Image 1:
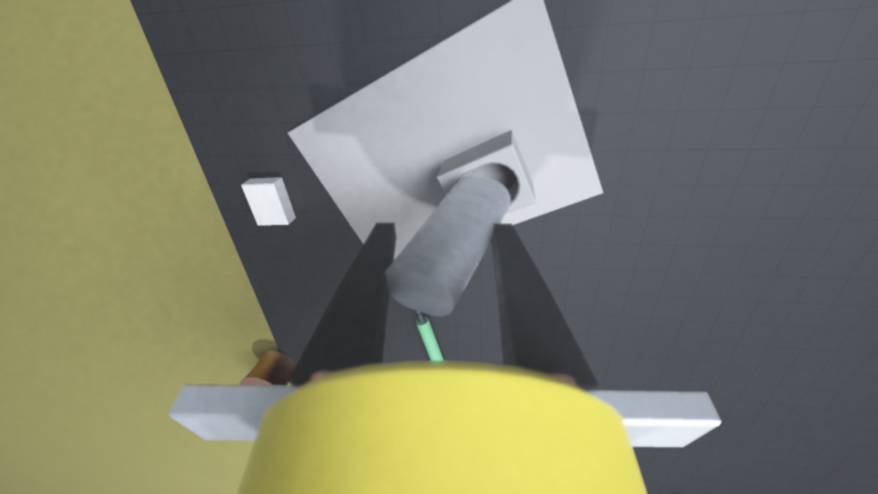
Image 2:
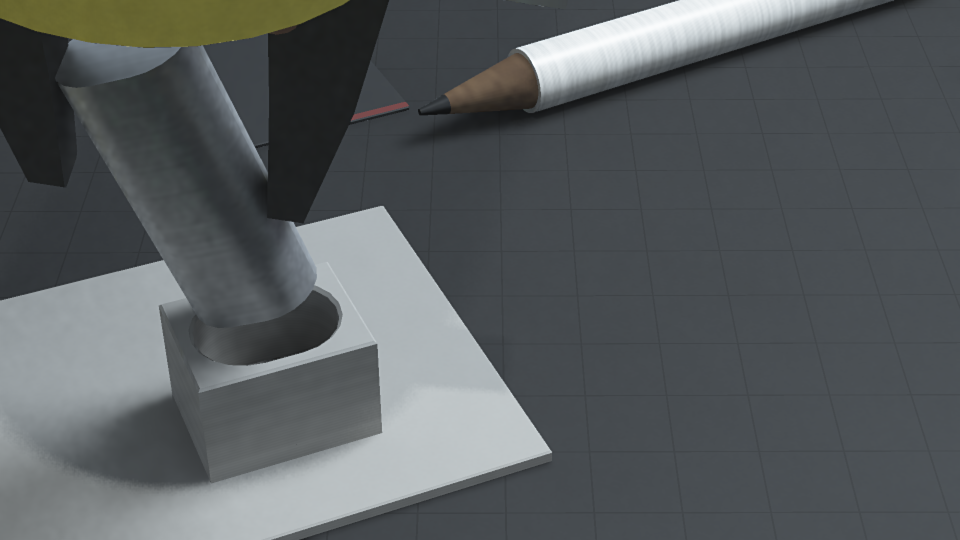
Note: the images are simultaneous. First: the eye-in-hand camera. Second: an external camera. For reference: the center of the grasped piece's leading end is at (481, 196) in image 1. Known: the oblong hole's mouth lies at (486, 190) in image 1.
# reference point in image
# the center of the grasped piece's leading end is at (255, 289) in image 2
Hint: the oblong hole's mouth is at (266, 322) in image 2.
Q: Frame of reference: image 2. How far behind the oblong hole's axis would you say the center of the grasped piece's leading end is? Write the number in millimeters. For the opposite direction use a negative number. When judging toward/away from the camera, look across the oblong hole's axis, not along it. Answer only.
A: 0.6
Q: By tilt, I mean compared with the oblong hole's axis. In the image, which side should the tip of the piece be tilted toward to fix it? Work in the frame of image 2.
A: Left
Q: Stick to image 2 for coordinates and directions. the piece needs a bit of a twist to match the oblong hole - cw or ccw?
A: ccw
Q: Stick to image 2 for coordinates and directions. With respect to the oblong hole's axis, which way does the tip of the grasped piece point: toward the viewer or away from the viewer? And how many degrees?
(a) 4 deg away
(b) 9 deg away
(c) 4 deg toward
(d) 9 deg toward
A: a
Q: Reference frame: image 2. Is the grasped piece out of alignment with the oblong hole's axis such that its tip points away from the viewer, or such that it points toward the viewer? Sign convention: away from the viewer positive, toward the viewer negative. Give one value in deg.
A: 4
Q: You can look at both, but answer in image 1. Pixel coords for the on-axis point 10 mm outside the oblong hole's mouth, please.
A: (484, 203)
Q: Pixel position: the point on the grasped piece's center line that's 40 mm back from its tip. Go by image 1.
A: (428, 276)
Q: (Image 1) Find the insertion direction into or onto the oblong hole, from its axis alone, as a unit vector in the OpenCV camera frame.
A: [0.16, -0.54, 0.83]
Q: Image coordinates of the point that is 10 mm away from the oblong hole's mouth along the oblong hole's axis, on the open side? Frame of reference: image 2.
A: (260, 268)
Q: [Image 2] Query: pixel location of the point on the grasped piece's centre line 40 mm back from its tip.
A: (140, 82)
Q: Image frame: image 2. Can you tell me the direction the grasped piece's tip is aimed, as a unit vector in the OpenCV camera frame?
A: [0.29, 0.69, 0.67]
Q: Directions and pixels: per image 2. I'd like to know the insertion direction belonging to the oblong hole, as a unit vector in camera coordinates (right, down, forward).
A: [0.01, 0.80, 0.60]
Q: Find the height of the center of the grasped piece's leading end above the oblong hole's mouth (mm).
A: 5.9 mm
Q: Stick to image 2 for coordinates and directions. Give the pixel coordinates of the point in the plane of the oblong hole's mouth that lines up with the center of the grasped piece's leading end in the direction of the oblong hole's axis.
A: (259, 320)
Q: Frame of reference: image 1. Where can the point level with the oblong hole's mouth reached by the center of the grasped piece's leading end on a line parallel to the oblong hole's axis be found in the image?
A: (482, 189)
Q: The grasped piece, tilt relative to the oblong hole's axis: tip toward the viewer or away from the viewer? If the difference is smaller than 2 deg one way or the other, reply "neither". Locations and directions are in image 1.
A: Toward
